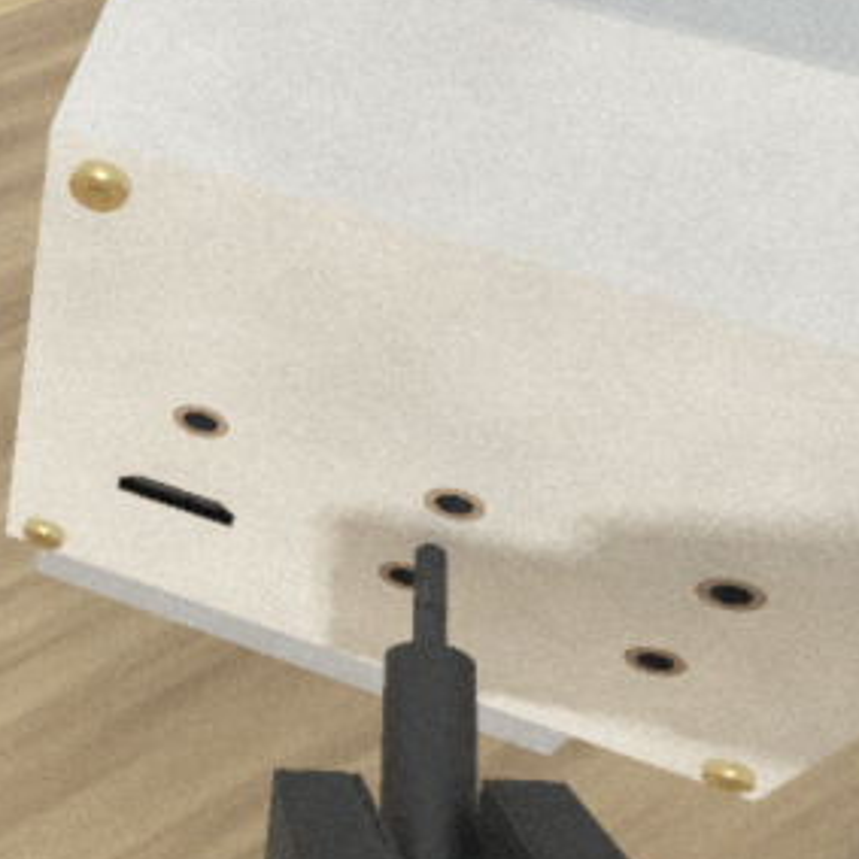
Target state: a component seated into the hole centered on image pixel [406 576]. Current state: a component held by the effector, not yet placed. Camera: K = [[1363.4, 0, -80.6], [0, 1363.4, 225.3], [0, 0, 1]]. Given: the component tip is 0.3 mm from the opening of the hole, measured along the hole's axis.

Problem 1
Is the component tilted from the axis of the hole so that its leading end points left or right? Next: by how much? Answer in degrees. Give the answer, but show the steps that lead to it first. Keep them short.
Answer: Leading end at (430, 549)
30 mm back along its center line: (428, 811)
If it were straight, that would be at (386, 806)
The difference has a component of 42.4 px right
At about 10.93 px/mm, that's 42.4 / 10.93 = 3.9 mm
Its tail end leans asin(3.9 / 30) = 7° that way, so its leading end points left
Answer: Left, 7 deg

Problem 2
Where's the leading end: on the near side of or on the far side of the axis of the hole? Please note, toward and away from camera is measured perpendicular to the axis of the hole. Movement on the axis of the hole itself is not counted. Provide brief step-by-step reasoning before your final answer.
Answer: Leading end at (430, 549), hole at (406, 576)
Gap along the axis ≈ 0.3 mm
Pushed straight in, it lands at (431, 547)
Its miss has a component of 34.7 px to the near side
Scale that way ≈ 4.25 px/mm
Offset = 34.7 / 4.25 = 8.2 mm
Answer: Near side

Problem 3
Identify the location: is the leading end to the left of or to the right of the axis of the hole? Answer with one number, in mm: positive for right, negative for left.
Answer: 2.1

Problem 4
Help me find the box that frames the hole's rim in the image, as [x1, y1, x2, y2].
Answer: [388, 567, 424, 586]

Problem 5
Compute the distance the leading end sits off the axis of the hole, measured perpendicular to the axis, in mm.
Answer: 8.4 mm
